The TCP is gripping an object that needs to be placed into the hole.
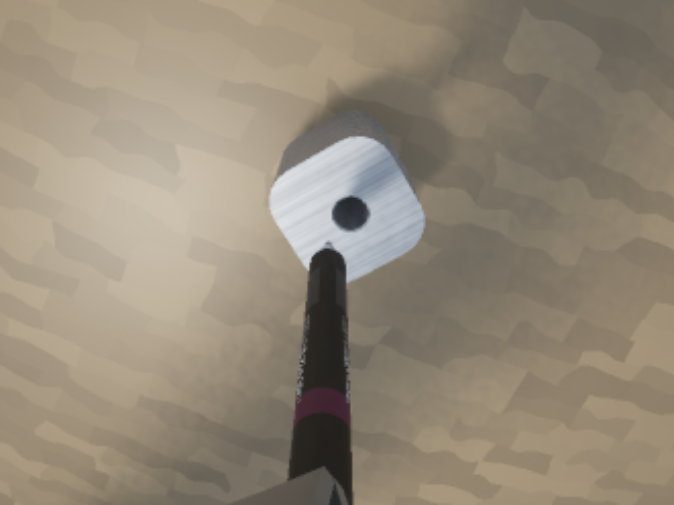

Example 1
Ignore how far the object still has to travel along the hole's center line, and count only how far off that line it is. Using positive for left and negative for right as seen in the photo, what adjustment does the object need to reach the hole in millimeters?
-6 mm

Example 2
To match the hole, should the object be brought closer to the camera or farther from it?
Closer

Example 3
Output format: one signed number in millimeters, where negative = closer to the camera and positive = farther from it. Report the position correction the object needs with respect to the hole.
-2

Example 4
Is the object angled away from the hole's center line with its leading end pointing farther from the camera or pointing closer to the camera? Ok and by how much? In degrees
2° farther

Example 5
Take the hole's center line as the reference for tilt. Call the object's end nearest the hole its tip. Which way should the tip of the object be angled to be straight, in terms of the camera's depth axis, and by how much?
Toward the camera, 2°

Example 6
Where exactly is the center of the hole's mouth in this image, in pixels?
(350, 214)

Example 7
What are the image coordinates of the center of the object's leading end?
(328, 242)

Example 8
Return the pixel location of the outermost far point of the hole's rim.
(351, 230)

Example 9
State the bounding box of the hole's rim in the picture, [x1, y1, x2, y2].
[333, 197, 368, 230]

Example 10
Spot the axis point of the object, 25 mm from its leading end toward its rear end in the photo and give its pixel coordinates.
(327, 285)

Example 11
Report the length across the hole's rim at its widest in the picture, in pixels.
35

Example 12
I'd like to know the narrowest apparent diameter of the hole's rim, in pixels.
33

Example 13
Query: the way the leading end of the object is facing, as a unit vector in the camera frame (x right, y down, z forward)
[0.04, -0.23, 0.97]

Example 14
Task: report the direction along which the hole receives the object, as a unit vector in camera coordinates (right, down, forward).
[0.04, -0.25, 0.97]

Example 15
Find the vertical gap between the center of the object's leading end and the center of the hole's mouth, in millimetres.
14

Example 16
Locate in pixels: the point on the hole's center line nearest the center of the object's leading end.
(352, 234)

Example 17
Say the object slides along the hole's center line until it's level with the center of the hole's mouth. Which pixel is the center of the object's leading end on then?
(328, 221)

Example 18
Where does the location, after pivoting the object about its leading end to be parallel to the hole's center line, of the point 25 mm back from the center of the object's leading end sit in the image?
(327, 288)
